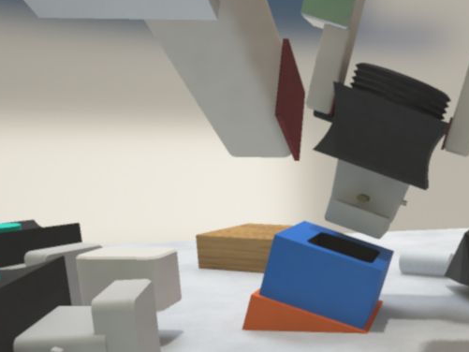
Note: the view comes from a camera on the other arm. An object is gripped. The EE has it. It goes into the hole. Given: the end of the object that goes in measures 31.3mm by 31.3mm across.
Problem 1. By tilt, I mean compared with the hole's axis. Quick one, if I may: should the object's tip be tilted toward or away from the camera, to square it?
Away
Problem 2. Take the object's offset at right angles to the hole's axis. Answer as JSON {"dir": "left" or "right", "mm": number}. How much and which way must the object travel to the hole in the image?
{"dir": "left", "mm": 2.5}
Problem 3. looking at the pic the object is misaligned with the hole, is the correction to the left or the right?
to the left
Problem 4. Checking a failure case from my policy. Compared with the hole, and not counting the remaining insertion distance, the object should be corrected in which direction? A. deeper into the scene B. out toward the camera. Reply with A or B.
B
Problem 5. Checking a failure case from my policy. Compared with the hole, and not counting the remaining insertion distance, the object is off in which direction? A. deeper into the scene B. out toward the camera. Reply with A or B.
A
